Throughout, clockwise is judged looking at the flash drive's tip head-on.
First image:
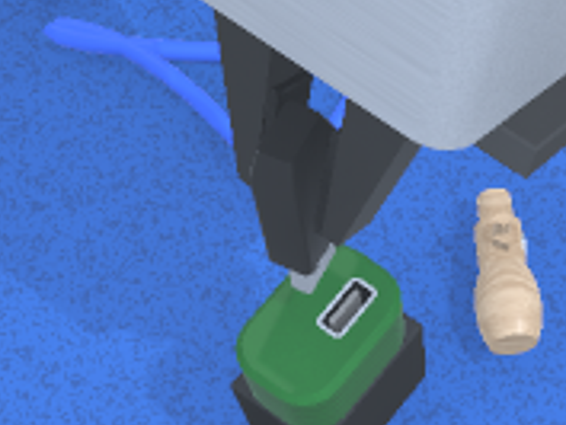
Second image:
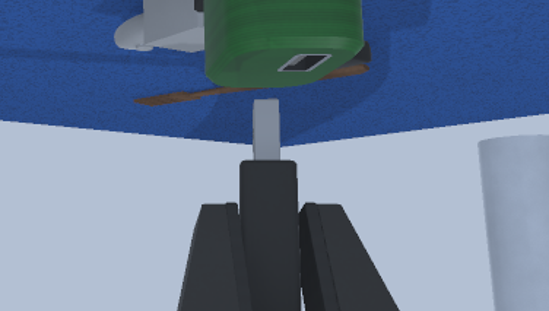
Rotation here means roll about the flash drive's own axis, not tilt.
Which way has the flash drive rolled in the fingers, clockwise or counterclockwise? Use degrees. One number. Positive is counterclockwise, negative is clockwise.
-12
